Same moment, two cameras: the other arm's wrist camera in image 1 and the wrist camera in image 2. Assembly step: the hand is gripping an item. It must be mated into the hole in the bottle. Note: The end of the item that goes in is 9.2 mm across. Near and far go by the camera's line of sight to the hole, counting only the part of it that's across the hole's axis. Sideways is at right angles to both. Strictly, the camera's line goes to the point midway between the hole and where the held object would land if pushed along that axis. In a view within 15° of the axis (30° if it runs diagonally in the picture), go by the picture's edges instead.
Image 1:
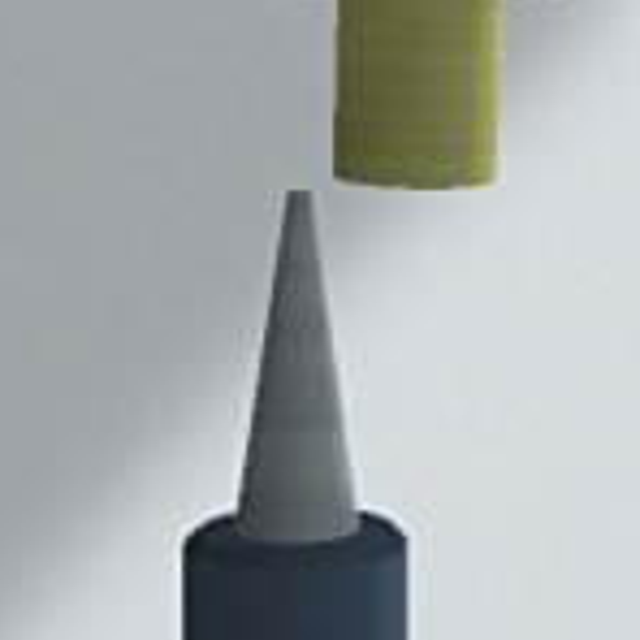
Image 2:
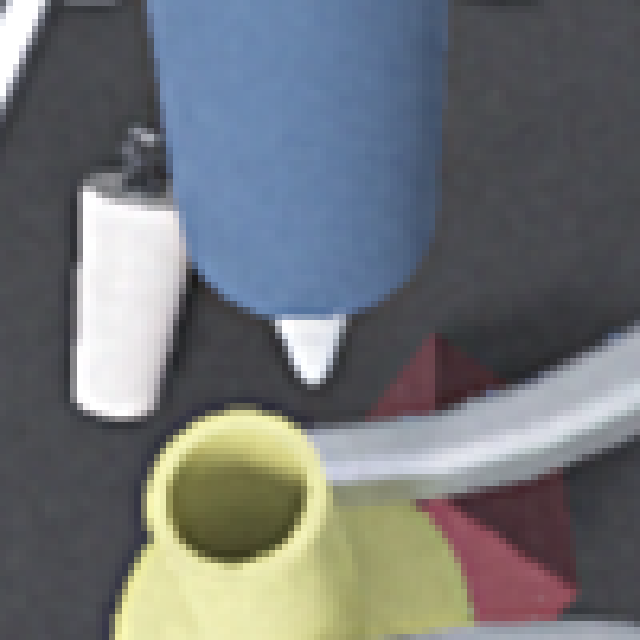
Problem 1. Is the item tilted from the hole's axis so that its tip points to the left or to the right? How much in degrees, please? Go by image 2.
Left, 6°
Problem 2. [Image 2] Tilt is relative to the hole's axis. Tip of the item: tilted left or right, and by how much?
Left by 6°
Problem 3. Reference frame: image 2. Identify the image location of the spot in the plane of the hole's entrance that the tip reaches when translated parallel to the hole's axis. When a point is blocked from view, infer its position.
(314, 371)
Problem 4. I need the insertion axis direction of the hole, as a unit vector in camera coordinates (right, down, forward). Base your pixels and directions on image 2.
[0.08, 0.50, 0.86]
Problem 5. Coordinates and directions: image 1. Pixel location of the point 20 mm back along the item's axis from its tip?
(297, 463)
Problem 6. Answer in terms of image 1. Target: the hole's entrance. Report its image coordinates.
(414, 177)
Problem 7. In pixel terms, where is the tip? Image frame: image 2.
(313, 369)
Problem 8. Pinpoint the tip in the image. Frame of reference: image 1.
(299, 190)
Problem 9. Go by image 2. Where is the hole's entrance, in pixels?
(237, 496)
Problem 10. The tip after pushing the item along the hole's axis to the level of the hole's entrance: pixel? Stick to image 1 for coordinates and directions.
(300, 187)
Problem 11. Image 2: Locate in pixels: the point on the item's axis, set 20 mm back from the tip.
(308, 243)
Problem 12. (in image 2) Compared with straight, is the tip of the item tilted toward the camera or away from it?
The tip is tilted 2° away from the camera.
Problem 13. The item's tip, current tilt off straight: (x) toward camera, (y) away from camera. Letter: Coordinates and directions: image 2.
y
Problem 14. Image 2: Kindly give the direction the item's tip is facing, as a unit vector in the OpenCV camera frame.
[-0.03, 0.50, 0.87]
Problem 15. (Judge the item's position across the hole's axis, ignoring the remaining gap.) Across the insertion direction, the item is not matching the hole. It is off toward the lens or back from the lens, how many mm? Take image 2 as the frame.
Back from the lens, 7.1 mm.
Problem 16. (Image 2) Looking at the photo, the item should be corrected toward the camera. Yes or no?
Yes
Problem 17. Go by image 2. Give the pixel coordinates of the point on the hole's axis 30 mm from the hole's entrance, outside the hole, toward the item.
(160, 312)
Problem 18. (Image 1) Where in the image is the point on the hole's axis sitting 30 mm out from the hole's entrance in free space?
(403, 553)
